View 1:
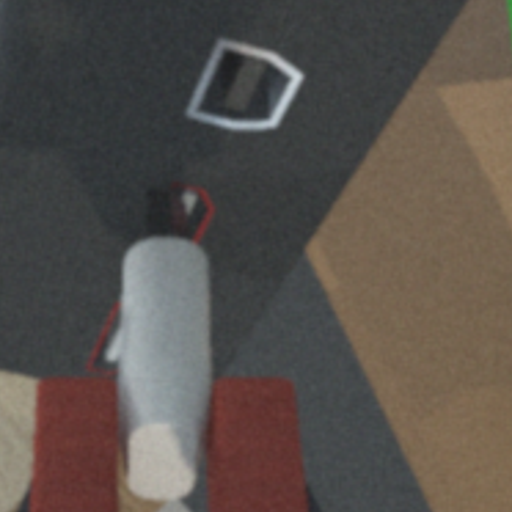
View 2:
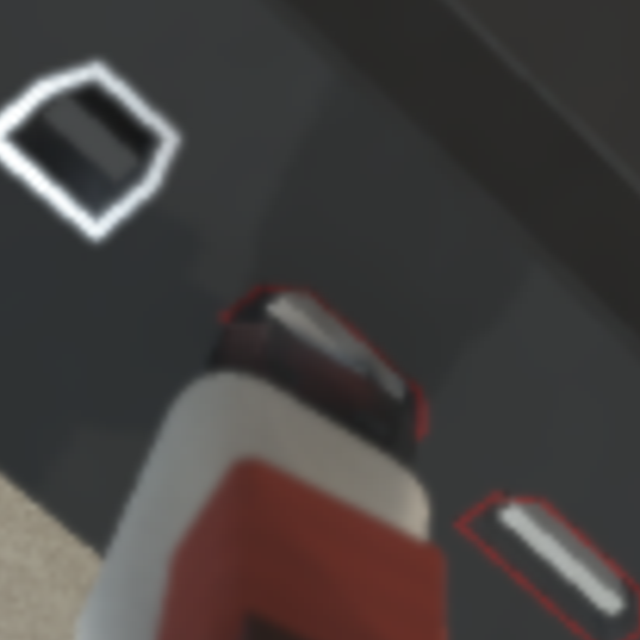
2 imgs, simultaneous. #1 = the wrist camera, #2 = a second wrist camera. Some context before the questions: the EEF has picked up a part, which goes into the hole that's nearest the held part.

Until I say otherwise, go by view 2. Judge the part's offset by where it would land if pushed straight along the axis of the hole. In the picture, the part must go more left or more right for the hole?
More right
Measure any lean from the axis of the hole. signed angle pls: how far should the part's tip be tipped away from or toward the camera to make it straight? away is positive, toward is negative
-4°
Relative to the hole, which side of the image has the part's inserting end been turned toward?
Right
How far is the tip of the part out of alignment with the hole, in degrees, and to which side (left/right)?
6 degrees, right
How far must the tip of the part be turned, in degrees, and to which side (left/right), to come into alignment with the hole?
6 degrees, left
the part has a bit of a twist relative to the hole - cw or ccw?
ccw
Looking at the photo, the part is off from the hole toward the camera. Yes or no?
No
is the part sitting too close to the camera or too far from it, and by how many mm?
too far from the camera, 1 mm
